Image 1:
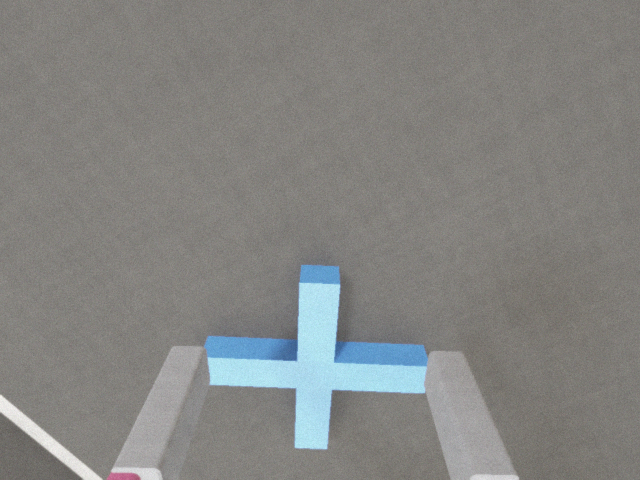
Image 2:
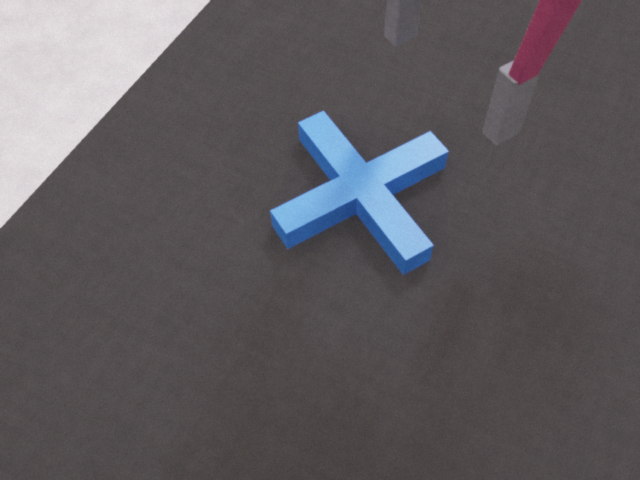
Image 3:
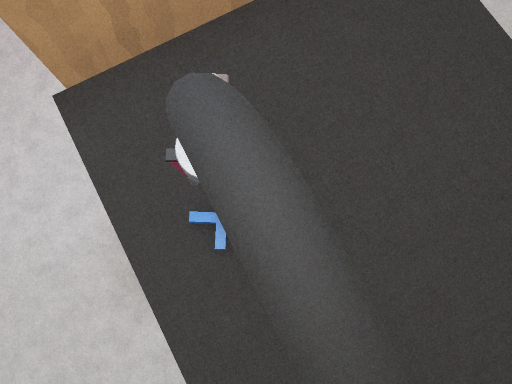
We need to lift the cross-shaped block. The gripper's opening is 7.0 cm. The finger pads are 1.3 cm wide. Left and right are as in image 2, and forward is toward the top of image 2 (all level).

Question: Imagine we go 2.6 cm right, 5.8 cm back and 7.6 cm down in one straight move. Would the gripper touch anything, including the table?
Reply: Yes.
